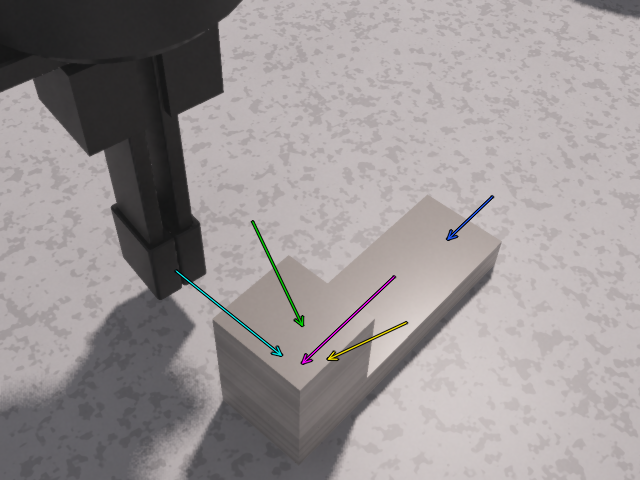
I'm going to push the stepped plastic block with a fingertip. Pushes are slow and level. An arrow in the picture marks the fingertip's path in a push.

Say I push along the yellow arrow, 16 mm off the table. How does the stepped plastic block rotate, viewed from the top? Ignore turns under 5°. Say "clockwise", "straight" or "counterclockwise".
clockwise
